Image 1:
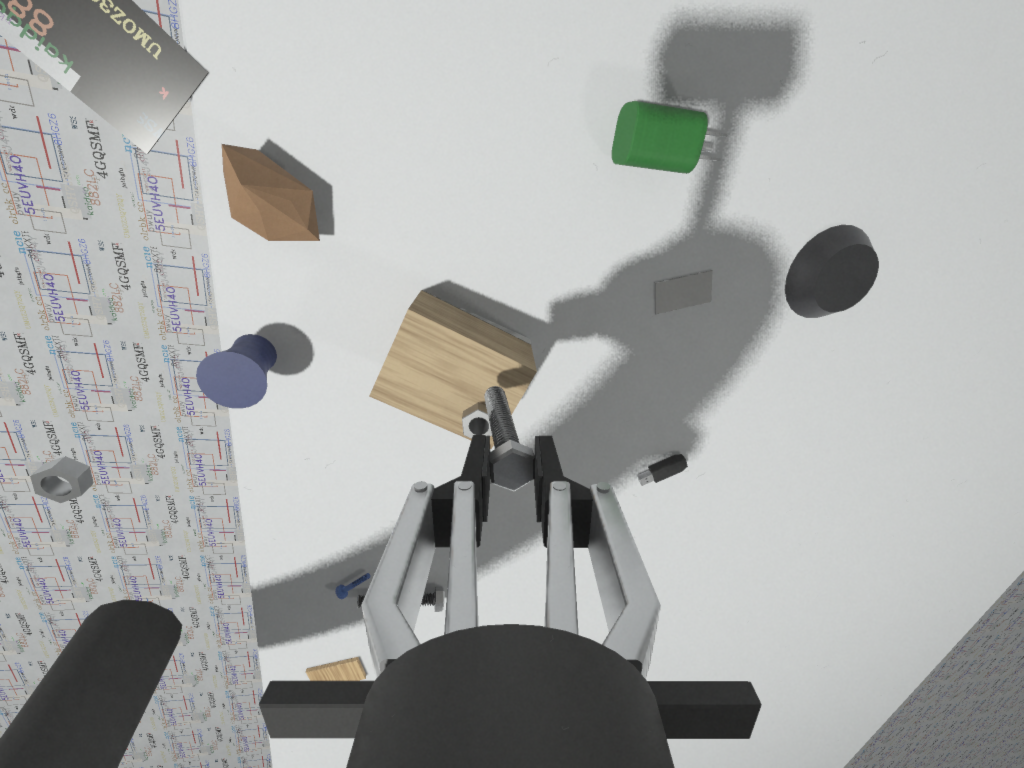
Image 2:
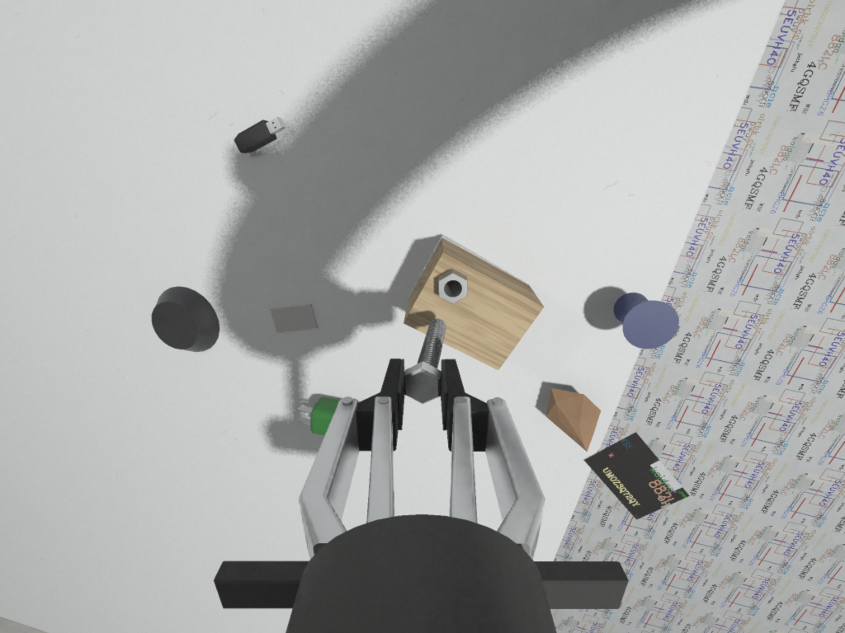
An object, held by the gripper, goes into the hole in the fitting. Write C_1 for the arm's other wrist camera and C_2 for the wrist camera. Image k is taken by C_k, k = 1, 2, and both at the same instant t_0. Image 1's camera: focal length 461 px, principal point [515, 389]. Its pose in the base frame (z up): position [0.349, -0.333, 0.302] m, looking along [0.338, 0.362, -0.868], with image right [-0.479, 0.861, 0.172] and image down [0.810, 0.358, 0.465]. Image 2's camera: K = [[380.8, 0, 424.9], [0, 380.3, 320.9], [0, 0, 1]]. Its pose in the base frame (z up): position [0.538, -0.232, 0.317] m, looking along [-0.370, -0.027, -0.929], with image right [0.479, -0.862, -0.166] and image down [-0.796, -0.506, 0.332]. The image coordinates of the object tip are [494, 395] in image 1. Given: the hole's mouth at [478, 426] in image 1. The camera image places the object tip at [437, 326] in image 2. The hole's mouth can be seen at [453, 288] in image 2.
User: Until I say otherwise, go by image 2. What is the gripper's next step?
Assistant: Tilt the object's rear end 6° to the right, pivoting on its tip. Shift the object 11 mm to the right and 24 mm toward the viewer. Then push it straight in.
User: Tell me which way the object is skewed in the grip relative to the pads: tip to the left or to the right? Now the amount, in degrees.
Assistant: 8° right
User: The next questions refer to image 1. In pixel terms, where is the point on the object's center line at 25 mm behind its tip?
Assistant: [499, 415]
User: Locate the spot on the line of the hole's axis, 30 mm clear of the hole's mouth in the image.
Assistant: [477, 453]
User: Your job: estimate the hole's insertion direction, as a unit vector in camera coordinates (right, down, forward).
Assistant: [-0.04, -0.41, 0.91]
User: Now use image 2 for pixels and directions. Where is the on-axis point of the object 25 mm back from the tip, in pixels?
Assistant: [433, 342]
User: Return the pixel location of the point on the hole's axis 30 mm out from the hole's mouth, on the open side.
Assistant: [454, 304]
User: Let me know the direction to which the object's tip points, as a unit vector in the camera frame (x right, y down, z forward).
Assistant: [0.14, -0.39, 0.91]
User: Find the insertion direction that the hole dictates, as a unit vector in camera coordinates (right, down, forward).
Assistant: [0.03, -0.40, 0.91]
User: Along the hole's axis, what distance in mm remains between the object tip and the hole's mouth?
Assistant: 8 mm
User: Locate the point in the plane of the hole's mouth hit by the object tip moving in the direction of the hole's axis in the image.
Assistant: [437, 321]
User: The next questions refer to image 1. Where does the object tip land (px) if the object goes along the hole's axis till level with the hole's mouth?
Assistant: [494, 389]
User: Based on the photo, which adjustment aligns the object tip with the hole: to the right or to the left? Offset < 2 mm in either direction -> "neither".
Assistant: Left
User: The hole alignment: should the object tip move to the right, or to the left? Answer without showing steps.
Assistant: Left
